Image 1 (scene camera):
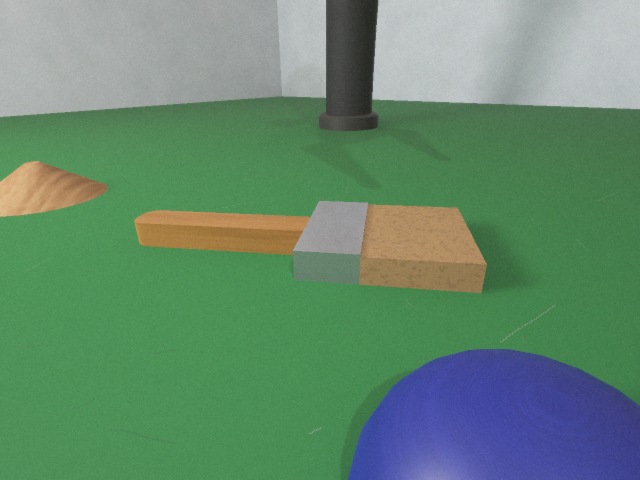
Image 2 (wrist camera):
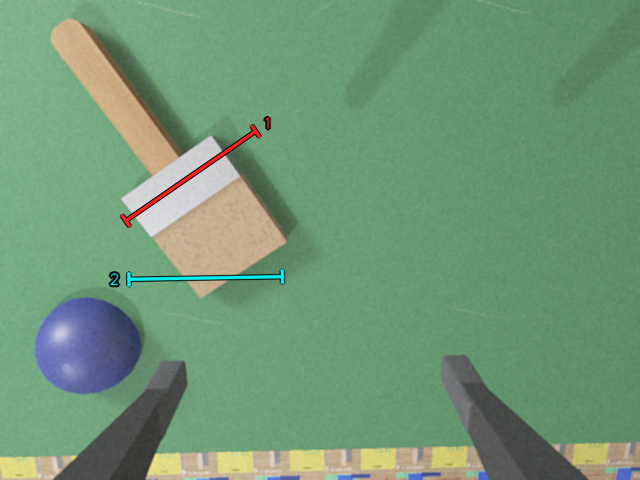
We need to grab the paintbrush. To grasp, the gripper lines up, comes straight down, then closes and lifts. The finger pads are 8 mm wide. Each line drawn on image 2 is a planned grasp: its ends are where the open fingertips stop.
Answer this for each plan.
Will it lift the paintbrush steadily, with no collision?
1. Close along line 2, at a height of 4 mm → No
